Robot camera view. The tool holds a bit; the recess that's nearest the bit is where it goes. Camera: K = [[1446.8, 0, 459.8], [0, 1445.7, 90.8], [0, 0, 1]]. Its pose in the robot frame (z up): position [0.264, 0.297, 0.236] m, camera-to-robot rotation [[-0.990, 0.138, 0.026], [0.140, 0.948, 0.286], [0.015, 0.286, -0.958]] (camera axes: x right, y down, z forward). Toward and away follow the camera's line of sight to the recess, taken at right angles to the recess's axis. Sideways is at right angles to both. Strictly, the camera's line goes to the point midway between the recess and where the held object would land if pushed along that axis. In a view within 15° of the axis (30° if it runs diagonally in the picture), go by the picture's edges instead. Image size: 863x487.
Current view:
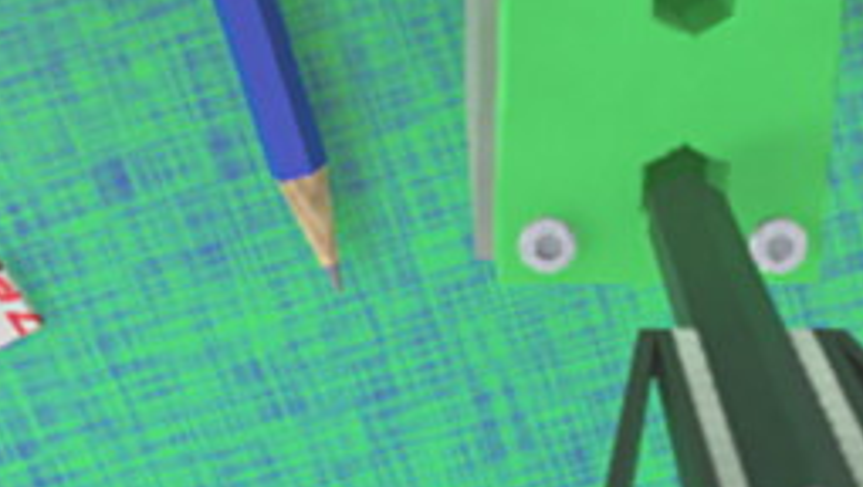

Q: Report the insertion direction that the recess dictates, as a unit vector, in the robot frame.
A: [0.00, 0.00, -1.00]

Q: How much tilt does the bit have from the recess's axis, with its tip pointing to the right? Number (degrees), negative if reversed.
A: +1

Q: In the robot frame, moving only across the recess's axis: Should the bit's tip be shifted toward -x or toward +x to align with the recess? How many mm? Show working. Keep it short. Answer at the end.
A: Move to the right ≈ 0.9 mm, along [-0.96, -0.30, 0.00]
Move away from the viewer ≈ -0.9 mm, along [-0.30, 0.96, 0.00]
x: 0.9 × -0.96 + -0.9 × -0.3 = -0.6 mm
So: 0.6 mm -x

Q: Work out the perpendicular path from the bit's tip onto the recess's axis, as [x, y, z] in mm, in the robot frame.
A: [-0.6, -1.1, 0.0]

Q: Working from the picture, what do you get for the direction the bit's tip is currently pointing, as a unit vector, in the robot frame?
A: [-0.02, -0.02, -1.00]

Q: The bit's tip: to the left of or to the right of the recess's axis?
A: Left

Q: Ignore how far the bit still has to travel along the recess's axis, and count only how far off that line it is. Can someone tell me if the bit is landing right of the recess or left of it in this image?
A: It's landing left of it.

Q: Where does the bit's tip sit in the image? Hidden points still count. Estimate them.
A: (684, 209)

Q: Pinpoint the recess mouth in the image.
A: (684, 188)

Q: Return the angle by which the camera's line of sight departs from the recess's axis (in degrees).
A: 23

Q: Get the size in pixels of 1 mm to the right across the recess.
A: 8.9

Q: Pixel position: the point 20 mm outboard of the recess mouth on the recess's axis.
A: (717, 259)

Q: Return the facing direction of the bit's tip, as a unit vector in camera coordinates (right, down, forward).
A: [0.00, -0.31, 0.95]

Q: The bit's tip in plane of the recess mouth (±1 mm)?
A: No

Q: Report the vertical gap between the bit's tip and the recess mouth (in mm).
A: 3.3
